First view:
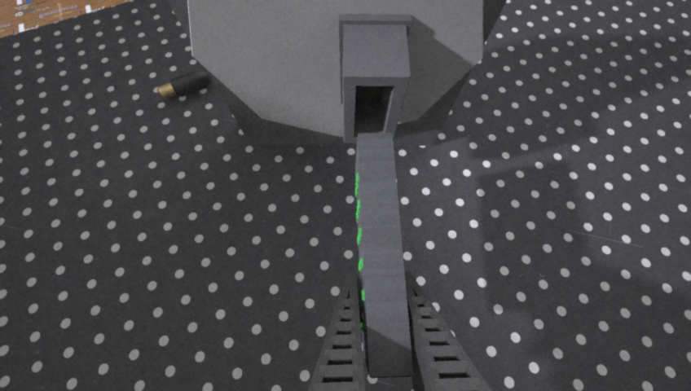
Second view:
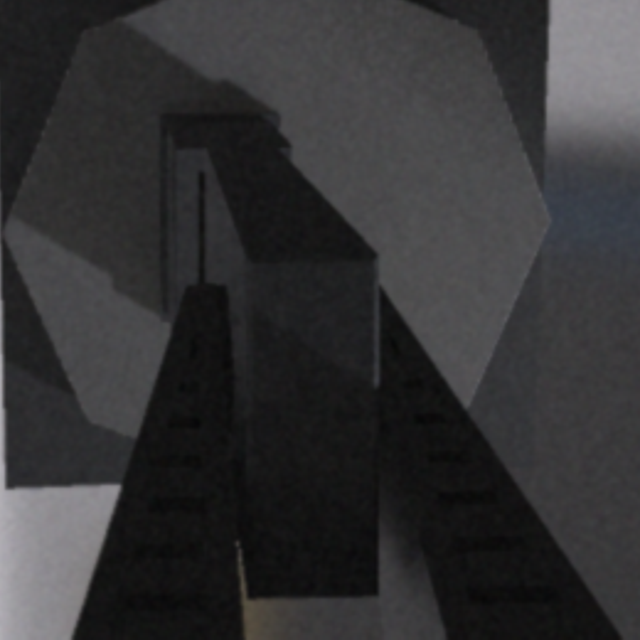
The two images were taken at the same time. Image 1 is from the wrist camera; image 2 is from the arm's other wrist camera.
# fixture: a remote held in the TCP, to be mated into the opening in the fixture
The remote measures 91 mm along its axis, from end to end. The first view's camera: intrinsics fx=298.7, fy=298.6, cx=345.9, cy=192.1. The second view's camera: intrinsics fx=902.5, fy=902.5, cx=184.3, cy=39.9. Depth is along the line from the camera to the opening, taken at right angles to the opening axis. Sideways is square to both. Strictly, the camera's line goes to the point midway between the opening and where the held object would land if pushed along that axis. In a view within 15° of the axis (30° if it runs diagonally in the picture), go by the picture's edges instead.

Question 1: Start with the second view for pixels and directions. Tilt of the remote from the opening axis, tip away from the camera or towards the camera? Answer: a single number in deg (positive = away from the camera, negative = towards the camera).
+5
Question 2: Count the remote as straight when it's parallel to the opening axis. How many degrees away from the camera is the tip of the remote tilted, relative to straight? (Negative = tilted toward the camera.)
5°
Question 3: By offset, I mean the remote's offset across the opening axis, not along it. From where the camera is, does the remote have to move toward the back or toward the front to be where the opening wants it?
back
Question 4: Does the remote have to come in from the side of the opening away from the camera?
No
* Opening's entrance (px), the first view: (371, 115)
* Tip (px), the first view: (371, 151)
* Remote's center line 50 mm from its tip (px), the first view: (377, 257)
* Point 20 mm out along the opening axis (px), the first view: (372, 152)
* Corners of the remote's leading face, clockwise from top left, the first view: (359, 133), (390, 132), (380, 166), (356, 166)
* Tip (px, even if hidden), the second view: (240, 234)
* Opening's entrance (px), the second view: (233, 256)
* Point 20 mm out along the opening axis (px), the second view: (245, 288)
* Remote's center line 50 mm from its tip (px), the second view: (268, 310)
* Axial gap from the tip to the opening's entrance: 14 mm
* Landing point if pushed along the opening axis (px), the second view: (232, 215)
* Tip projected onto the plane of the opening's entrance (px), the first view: (370, 127)
